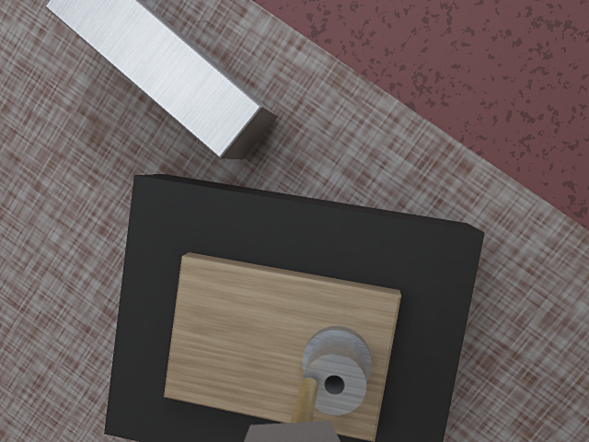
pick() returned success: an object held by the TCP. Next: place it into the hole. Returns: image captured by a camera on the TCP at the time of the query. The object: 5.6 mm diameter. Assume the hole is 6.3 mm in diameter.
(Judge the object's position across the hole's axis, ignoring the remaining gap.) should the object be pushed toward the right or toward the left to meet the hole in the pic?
toward the right
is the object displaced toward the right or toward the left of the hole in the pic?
toward the left
